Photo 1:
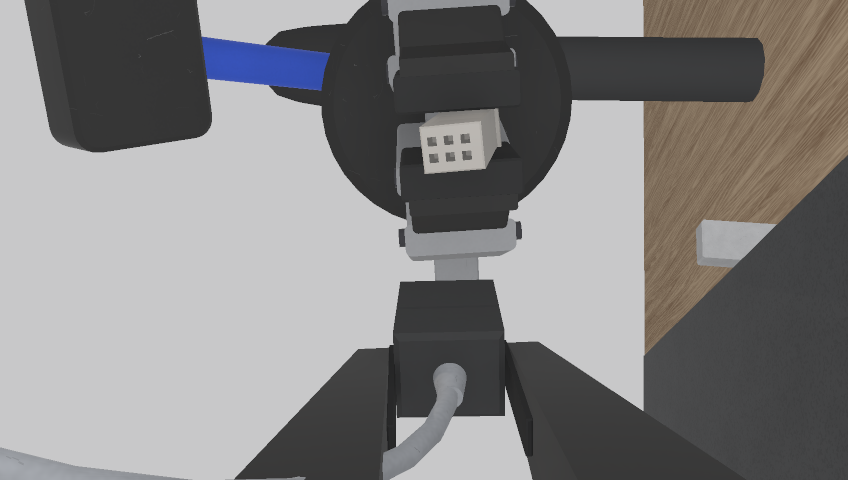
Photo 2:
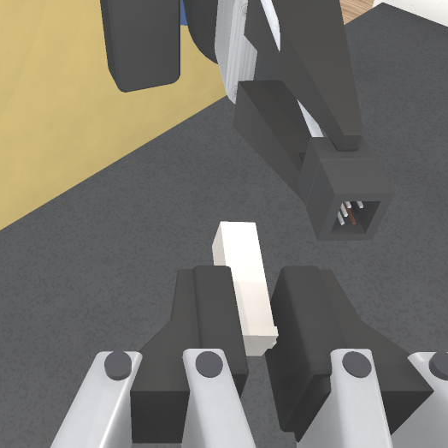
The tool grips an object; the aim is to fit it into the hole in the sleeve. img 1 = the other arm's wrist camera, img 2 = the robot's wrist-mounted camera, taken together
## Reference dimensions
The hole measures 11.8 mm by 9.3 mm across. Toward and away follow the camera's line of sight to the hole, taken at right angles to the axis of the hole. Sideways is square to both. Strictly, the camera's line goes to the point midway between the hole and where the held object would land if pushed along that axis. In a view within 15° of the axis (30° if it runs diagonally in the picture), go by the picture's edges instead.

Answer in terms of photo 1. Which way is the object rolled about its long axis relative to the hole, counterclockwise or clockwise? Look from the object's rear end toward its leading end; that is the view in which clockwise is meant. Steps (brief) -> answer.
Across its leading end, its midline runs from (449, 124) to (454, 171)
Matched to the hole, that would run from (451, 124) to (452, 171)
So it's rolled about 5° clockwise
Final answer: Clockwise
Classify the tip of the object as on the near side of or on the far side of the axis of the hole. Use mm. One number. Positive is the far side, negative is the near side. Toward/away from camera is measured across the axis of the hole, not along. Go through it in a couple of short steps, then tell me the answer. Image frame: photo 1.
Photo 1: leading end at (452, 148), hole at (447, 317)
Photo 2: leading end at (232, 233), hole at (354, 218)
Let g be the gap along the axis, d the offset away from photo 1's camera, and s the offset to the right in photo 1
s ≈ 2.7 mm
In photo 1 it looks 29.7 mm out along the axis: 0.39 g - 0.92 d + 0.02 s = 29.7
In photo 2 it looks -7.0 mm out along the axis: 0.77 g + 0.35 d + 0.53 s = -7.0
Solving: g = 3.1 mm, d = -30.9 mm
Final answer: -30.9
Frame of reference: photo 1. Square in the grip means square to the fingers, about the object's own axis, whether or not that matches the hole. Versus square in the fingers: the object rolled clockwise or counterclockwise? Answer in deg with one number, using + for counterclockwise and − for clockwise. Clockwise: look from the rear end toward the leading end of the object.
-3
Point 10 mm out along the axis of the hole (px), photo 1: (446, 297)
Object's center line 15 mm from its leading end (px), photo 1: (462, 136)
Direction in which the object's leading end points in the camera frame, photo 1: [-0.18, 0.27, -0.95]
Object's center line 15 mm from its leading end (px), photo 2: (240, 288)
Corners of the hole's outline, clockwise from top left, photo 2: (342, 201), (381, 201), (365, 233), (329, 234)
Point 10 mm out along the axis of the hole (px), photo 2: (368, 248)
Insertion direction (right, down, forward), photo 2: [0.00, -0.71, 0.70]
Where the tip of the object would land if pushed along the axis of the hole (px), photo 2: (231, 224)
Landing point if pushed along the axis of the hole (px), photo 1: (452, 151)
